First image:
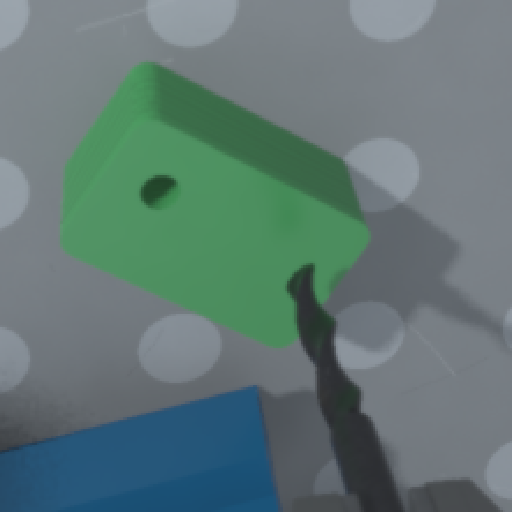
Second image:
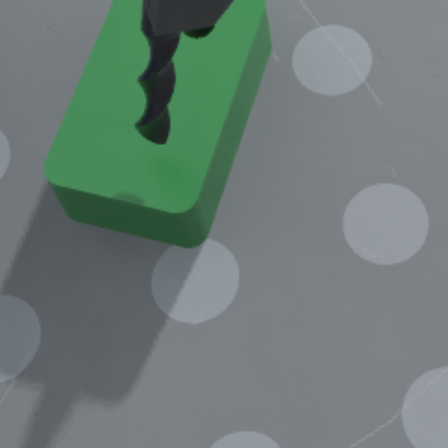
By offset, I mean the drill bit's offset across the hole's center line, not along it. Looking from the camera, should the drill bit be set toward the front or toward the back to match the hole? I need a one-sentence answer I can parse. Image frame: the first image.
It should be set toward the front.
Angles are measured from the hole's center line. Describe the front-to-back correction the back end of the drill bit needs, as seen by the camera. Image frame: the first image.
Leaning away from the camera
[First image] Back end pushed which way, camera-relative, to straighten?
Away from the camera.
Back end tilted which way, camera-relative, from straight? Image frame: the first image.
Toward the camera.
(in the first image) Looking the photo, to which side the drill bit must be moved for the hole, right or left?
Left
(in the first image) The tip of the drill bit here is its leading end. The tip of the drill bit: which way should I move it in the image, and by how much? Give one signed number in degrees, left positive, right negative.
-2°
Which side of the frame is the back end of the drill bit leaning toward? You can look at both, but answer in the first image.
Right
